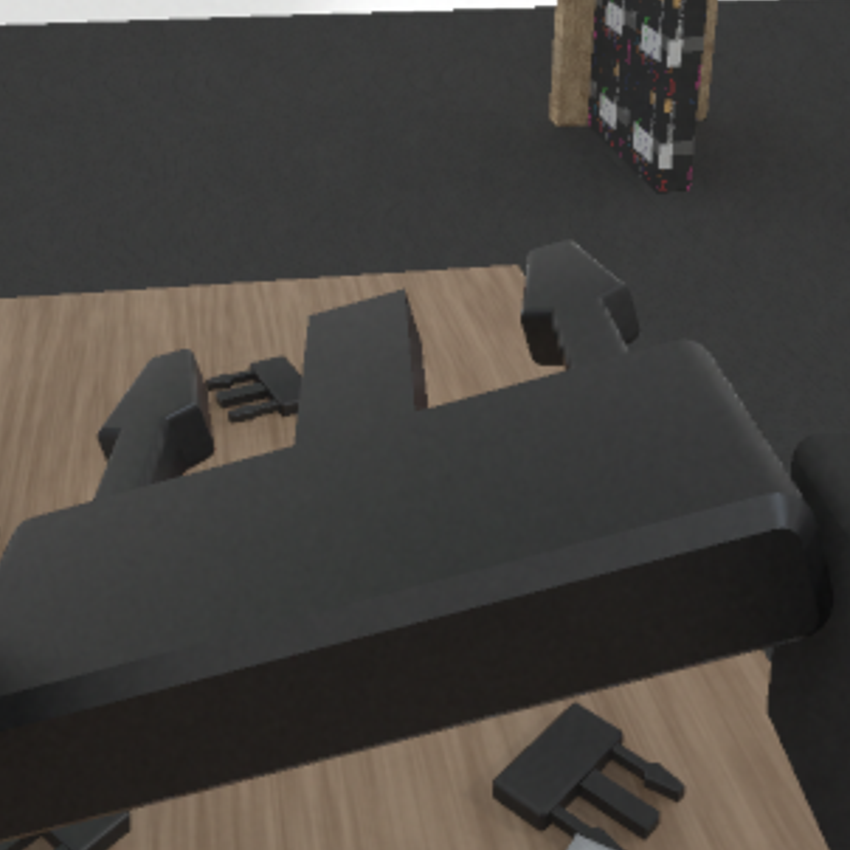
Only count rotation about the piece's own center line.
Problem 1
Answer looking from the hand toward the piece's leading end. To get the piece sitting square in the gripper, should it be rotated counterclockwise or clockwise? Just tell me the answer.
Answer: clockwise
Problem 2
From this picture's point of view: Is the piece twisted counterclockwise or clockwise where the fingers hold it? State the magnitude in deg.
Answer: 17° counterclockwise
